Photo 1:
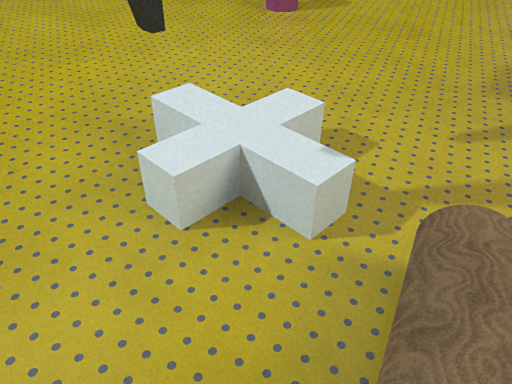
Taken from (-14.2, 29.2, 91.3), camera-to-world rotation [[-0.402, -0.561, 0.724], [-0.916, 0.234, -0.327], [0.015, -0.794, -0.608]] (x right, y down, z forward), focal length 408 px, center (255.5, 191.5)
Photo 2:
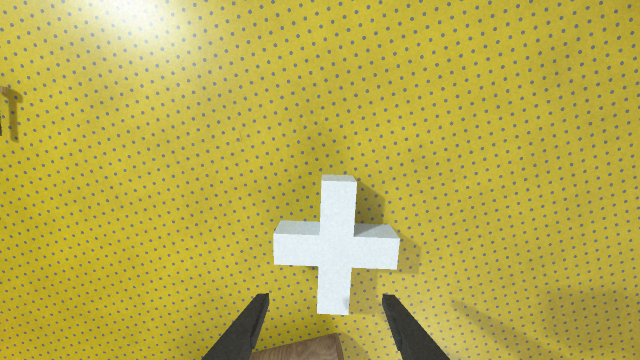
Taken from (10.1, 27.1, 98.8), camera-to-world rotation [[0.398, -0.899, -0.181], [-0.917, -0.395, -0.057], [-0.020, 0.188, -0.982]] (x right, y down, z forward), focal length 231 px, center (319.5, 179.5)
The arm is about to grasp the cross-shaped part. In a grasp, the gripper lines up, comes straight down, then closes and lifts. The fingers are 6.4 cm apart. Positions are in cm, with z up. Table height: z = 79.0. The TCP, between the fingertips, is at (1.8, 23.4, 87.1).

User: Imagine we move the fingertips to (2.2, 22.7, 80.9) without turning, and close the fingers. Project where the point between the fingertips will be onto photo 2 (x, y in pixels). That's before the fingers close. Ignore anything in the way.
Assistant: (334, 245)

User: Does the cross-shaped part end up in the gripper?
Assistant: No.
